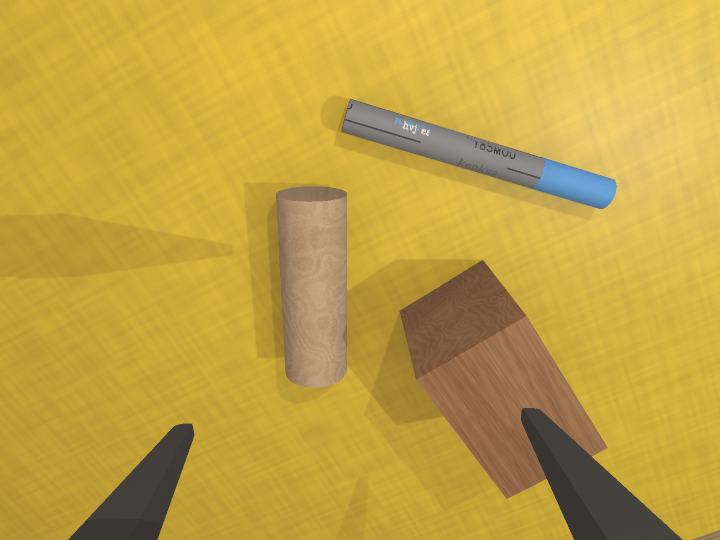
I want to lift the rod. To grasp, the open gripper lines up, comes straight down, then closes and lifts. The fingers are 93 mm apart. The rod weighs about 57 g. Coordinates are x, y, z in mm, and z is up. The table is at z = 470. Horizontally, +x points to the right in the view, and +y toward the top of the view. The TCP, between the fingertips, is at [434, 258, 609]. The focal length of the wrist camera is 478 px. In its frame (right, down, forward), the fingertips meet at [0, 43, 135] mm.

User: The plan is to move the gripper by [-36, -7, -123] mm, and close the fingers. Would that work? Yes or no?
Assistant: Yes
